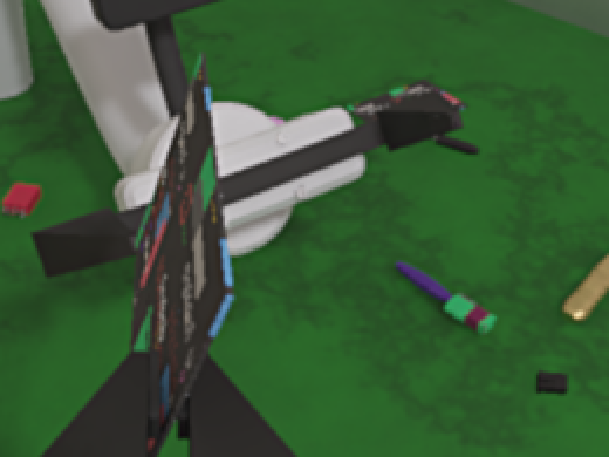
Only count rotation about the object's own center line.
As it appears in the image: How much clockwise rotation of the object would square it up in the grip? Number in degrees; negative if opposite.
-16.8
